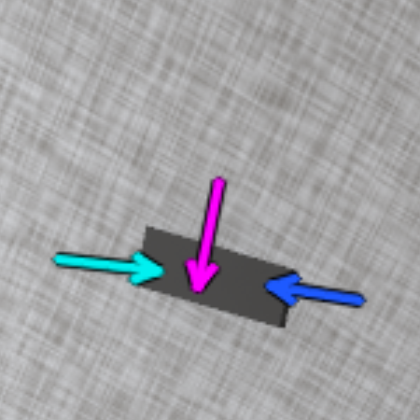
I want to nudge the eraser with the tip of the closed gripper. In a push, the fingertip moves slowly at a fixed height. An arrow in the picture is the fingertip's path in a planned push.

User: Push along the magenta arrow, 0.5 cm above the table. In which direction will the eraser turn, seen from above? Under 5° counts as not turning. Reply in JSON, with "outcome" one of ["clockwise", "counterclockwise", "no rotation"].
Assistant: {"outcome": "counterclockwise"}
